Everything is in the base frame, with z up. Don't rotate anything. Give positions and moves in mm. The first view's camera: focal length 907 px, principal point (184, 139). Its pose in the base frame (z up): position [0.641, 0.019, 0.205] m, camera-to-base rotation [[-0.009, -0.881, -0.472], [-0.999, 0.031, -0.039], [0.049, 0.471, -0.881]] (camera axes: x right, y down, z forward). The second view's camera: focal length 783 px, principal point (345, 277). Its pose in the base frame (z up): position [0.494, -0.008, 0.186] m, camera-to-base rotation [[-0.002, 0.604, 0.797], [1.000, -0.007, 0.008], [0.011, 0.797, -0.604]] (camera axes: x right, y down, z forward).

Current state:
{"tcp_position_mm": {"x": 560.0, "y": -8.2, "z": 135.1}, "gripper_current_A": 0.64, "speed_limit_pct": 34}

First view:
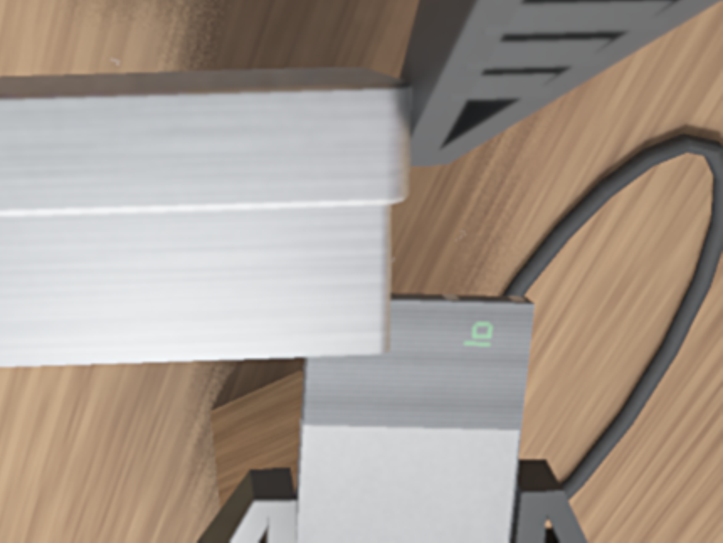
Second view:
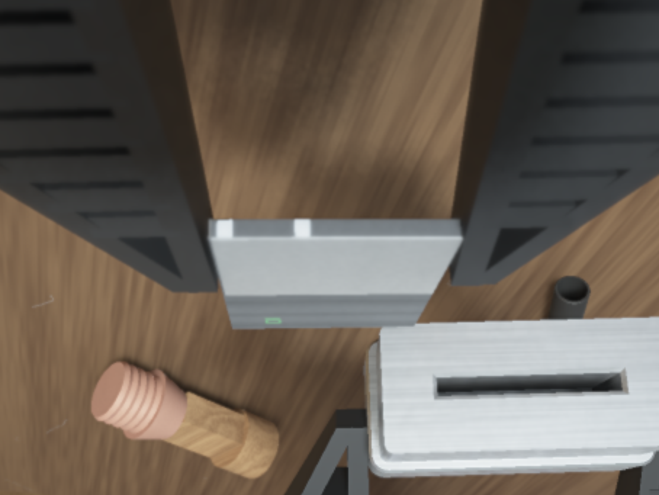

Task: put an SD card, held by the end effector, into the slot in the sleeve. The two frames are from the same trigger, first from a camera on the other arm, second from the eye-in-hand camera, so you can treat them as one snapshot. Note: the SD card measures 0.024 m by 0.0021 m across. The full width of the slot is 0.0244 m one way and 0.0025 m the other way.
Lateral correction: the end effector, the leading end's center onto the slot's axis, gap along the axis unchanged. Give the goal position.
{"x": 562.8, "y": 18.8, "z": 143.1}
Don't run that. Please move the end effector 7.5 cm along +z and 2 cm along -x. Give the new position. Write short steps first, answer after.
Now at {"x": 560.0, "y": -8.2, "z": 135.1}
Move by {"x": -20.0, "y": 0.0, "z": 75.0}
x: 560.0 - 20.0 = 540.0
y: -8.2 + 0.0 = -8.2
z: 135.1 + 75.0 = 210.1
Answer: {"x": 540.0, "y": -8.2, "z": 210.1}
